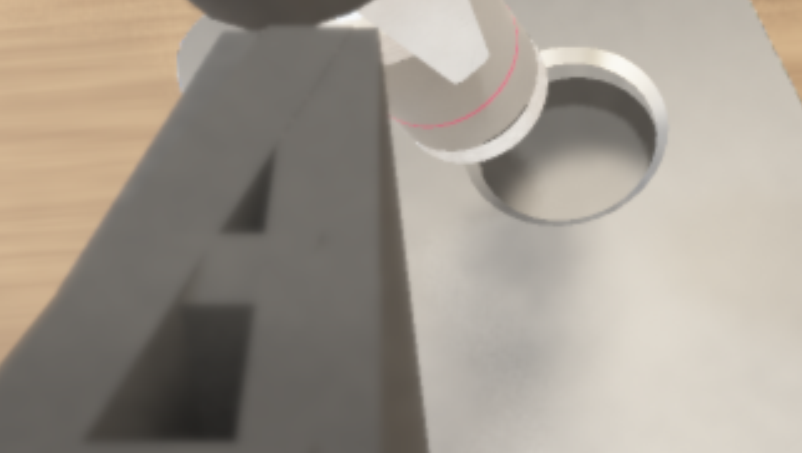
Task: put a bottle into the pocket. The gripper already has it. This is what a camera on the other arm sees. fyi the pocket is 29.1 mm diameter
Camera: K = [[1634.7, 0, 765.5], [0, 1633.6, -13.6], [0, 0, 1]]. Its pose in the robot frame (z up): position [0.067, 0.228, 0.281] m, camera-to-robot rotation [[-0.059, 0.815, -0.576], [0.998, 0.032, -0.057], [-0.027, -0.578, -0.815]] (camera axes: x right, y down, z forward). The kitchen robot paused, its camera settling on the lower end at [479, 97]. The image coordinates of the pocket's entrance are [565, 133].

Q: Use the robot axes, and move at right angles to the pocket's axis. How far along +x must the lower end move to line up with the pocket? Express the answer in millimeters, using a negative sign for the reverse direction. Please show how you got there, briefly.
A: Move right ≈ 10.9 mm, along [-0.37, 0.93, 0.00]
Move to the far side ≈ 5.0 mm, along [-0.93, -0.37, 0.00]
x: 10.9 × -0.37 + 5.0 × -0.93 = -8.7 mm
Final answer: -8.7

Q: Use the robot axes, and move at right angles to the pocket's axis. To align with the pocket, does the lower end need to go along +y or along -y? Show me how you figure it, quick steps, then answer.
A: Move right ≈ 10.9 mm, along [-0.37, 0.93, 0.00]
Move to the far side ≈ 5.0 mm, along [-0.93, -0.37, 0.00]
y: 10.9 × 0.93 + 5.0 × -0.37 = 8.3 mm
Final answer: +y

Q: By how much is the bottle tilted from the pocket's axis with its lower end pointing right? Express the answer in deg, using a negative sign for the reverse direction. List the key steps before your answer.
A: Lower end at [479, 97]
10 mm back along its center line: [455, 69]
If it were straight, that would be at [466, 59]
The difference has a component of 13.7 px left
At about 7.29 px/mm, that's 13.7 / 7.29 = 1.9 mm
Its back end leans asin(1.9 / 10) = 11° that way, so its lower end points right
Final answer: 11

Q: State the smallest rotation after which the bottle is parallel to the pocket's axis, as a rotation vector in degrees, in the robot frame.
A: [-8, -9, 0]

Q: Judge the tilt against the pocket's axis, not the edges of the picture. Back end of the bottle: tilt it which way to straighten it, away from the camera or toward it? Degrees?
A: Away from the camera, 5°

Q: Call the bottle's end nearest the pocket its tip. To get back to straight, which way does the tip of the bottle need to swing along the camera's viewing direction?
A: Toward the camera

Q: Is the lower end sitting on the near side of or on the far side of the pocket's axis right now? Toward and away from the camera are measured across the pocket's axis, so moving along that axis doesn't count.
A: near side
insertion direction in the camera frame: [0.03, 0.58, 0.82]
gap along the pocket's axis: 24.7 mm
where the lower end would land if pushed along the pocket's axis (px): [505, 179]
